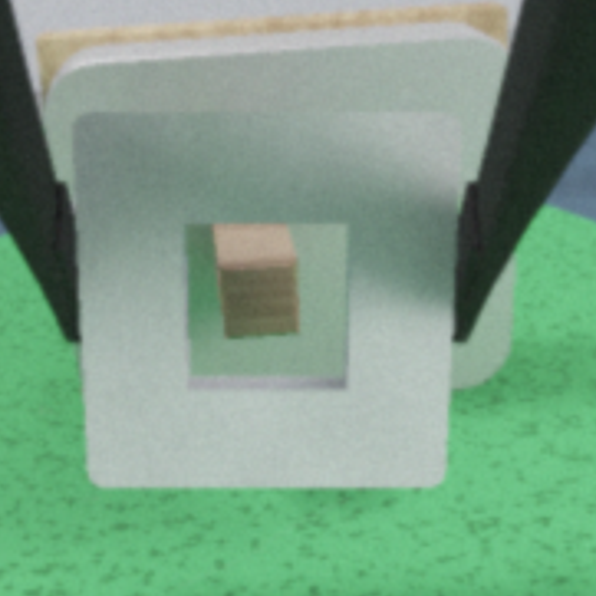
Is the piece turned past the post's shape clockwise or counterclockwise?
clockwise

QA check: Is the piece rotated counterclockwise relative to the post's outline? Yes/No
No

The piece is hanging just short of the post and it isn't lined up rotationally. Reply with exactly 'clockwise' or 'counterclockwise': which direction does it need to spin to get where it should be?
counterclockwise

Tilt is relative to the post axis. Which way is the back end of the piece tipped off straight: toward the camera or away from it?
The back end is tipped toward the camera.

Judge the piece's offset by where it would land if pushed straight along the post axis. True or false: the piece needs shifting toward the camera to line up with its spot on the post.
False
